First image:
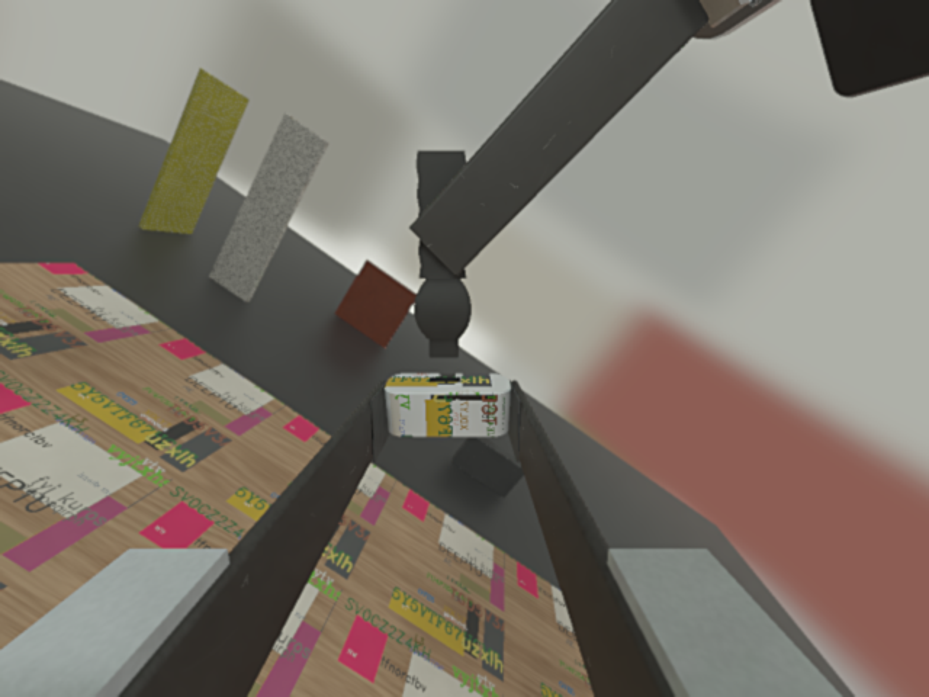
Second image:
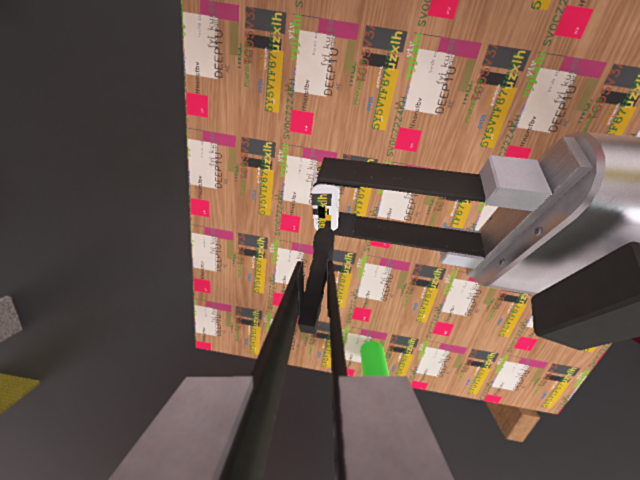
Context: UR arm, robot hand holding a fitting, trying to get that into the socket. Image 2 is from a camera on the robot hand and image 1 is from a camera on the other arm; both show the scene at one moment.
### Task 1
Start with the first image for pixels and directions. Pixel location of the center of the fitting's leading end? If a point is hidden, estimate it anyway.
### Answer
(444, 356)
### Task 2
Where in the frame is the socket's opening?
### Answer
(445, 379)
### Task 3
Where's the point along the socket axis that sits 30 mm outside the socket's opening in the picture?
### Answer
(443, 304)
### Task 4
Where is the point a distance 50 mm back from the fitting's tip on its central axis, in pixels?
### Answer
(442, 213)
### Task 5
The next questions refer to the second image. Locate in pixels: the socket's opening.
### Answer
(321, 212)
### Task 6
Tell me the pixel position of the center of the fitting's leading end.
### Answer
(328, 225)
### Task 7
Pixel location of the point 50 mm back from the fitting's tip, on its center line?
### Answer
(314, 295)
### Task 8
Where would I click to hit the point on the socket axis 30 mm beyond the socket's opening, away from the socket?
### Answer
(319, 248)
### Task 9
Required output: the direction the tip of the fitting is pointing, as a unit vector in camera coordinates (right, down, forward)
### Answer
[0.18, -0.81, 0.56]
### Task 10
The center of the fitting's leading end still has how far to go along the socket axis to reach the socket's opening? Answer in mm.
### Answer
11.5 mm
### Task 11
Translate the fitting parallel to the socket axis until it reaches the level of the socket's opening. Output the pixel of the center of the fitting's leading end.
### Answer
(328, 212)
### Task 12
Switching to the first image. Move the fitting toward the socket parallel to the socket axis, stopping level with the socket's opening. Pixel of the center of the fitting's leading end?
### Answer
(444, 385)
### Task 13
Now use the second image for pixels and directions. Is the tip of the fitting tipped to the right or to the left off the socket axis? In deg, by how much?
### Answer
Right, 8°
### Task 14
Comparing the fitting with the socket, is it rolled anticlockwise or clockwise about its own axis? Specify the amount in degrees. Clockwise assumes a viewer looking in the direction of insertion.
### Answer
0°
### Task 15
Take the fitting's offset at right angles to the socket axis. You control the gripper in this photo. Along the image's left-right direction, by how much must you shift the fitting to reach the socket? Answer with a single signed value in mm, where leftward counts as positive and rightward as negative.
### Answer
+5.0 mm
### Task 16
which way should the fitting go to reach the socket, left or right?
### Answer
left
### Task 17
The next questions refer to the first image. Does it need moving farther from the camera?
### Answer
Yes.
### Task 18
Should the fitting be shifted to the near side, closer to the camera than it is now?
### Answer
No
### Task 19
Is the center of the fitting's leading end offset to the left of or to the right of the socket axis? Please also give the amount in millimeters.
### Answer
Left, 0.1 mm
